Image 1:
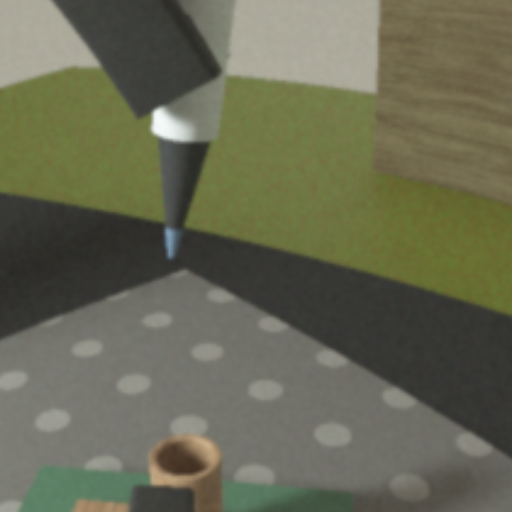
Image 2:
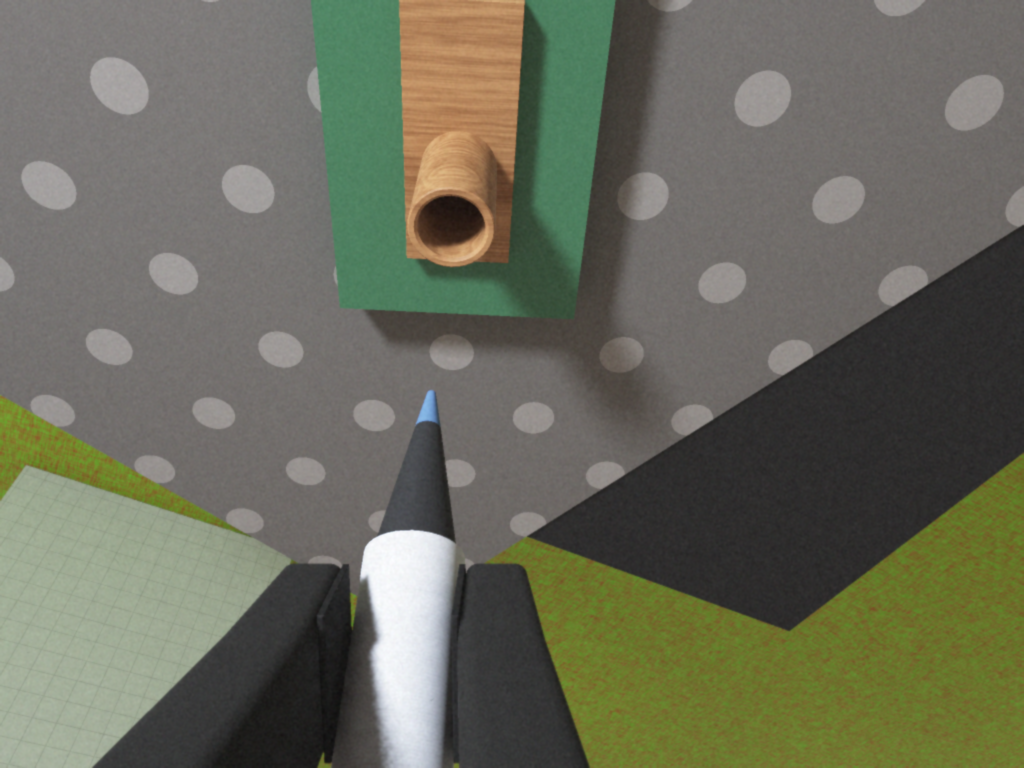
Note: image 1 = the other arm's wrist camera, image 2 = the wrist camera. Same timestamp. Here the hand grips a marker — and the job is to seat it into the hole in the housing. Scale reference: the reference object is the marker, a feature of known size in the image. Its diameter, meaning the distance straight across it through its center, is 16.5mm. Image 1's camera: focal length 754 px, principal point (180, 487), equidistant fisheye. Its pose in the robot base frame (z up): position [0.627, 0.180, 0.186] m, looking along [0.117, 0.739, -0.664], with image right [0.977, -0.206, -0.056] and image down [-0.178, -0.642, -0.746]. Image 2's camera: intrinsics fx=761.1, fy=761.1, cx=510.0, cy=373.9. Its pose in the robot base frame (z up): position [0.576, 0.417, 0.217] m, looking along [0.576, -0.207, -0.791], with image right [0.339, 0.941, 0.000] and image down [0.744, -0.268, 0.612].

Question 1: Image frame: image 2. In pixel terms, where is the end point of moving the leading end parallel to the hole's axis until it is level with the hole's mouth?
(453, 228)
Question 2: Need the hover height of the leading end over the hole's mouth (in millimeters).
71 mm
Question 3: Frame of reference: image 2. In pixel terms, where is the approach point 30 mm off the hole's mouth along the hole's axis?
(443, 286)
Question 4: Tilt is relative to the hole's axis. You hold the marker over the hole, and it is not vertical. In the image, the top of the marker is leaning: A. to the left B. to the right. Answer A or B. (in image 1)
B
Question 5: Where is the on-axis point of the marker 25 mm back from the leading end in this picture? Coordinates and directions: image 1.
(180, 172)
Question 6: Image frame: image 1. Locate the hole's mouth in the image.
(185, 455)
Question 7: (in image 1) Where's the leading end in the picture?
(171, 256)
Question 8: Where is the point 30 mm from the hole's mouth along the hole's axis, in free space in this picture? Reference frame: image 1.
(180, 379)
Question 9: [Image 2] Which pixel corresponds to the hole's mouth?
(451, 229)
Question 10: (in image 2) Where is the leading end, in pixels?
(431, 393)
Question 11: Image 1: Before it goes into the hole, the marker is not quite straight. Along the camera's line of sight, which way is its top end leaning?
Toward the camera
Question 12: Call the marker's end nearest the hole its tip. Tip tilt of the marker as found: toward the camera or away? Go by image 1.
As found, the tip is tilted 2.0° away from the camera.
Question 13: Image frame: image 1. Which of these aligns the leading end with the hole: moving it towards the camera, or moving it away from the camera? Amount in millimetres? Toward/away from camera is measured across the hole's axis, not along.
Towards, 1 mm
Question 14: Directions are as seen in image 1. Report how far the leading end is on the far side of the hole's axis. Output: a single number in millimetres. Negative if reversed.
1
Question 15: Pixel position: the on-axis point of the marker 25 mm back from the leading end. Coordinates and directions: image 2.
(420, 499)
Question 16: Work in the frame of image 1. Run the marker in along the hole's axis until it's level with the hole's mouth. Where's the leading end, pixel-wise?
(185, 454)
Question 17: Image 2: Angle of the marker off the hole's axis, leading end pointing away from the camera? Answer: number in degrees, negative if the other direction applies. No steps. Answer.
-9.1
